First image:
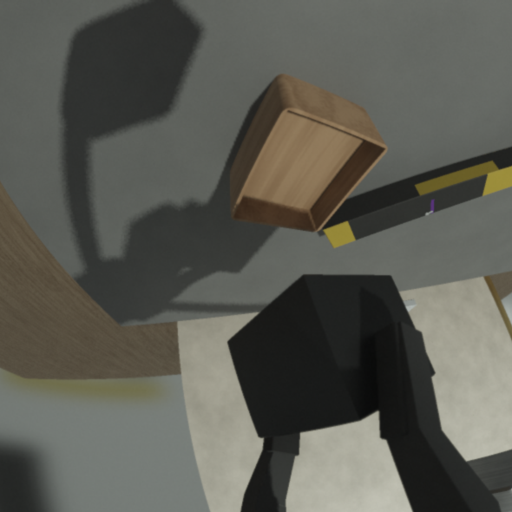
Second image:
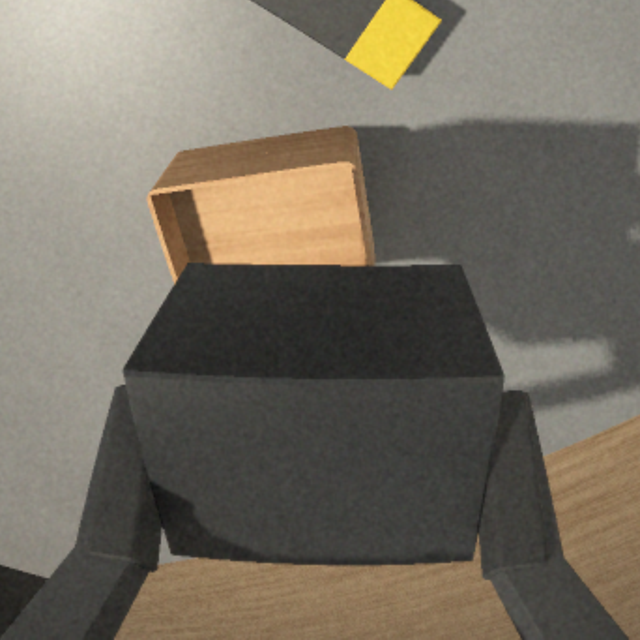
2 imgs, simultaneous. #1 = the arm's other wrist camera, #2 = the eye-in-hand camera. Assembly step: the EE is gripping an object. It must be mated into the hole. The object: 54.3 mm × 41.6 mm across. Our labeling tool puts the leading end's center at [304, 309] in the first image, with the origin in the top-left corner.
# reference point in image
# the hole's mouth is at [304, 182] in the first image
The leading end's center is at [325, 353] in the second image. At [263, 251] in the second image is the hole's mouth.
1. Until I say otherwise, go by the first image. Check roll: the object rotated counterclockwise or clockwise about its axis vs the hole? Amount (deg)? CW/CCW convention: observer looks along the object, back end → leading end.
Clockwise, 8.6°
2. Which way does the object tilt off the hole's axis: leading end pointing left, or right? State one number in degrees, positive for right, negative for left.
-6.1
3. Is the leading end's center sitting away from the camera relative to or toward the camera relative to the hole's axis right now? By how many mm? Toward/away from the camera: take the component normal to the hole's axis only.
Away, 15.7 mm
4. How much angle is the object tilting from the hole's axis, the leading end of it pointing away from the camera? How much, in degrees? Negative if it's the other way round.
-5.2
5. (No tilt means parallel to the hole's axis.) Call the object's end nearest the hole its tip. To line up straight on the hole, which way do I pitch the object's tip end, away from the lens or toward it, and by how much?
Away from the lens, 5.2°
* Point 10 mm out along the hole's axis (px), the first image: [309, 200]
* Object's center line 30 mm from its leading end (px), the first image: [333, 387]
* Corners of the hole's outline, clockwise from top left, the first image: [288, 110], [386, 148], [316, 230], [232, 217]
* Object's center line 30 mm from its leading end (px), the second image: [317, 447]
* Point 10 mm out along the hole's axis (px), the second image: [259, 270]
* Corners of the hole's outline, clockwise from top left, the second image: [150, 195], [351, 166], [373, 301], [192, 321]
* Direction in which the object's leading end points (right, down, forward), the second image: [-0.02, -0.30, 0.96]
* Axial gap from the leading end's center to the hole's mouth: 46.7 mm
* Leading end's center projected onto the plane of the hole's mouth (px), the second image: [331, 243]
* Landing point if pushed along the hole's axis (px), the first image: [284, 212]
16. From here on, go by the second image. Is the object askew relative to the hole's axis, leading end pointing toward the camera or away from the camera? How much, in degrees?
Away, 7.8°
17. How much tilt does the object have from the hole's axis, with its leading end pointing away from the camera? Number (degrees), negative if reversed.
7.8
